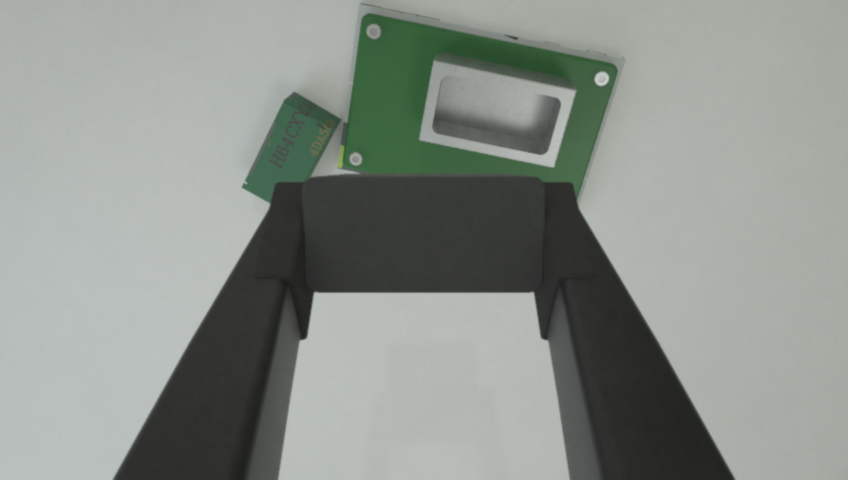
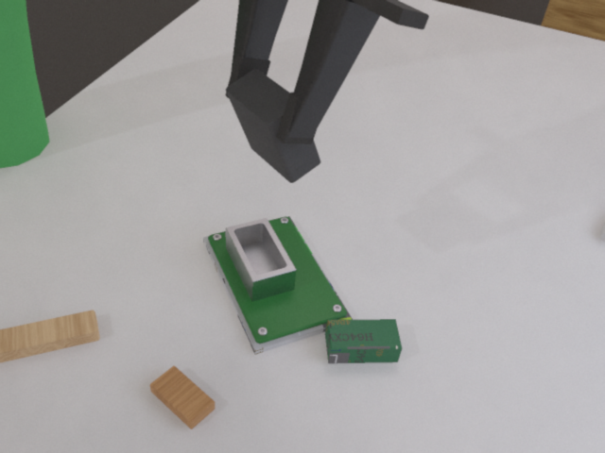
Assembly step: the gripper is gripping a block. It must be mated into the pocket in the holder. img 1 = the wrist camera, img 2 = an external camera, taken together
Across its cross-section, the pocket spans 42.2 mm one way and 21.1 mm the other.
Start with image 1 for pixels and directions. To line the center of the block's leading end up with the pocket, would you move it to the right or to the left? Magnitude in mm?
Right, 17.4 mm

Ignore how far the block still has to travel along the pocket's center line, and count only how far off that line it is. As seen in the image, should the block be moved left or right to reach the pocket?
Right

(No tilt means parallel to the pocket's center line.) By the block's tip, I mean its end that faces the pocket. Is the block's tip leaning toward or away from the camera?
It's leaning away from the camera.

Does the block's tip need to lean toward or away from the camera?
It needs to lean toward the camera.

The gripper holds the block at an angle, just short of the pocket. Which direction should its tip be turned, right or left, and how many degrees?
Right, 3.7 degrees

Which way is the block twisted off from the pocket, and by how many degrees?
Counterclockwise, 11.4°

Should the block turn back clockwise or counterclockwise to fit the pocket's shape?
clockwise

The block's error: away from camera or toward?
Away from the camera.
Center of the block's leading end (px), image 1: [424, 216]
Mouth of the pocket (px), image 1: [495, 116]
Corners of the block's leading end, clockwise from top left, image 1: [335, 173], [512, 173], [511, 258], [336, 258]
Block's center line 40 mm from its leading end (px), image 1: [424, 234]
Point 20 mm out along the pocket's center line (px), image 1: [496, 132]
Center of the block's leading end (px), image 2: [285, 154]
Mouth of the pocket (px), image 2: [259, 247]
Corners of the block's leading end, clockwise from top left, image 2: [249, 147], [278, 127], [322, 162], [291, 184]
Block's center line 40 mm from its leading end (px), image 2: [262, 96]
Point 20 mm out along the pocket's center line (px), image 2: [260, 224]
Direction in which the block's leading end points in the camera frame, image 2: [0.25, 0.61, 0.75]
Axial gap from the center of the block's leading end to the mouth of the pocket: 84.3 mm
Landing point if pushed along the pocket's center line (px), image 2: [277, 264]
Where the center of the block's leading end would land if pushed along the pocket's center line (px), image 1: [445, 120]

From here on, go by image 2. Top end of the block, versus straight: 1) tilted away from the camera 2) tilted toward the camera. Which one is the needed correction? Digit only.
1

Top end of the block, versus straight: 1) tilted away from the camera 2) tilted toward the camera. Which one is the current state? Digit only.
2
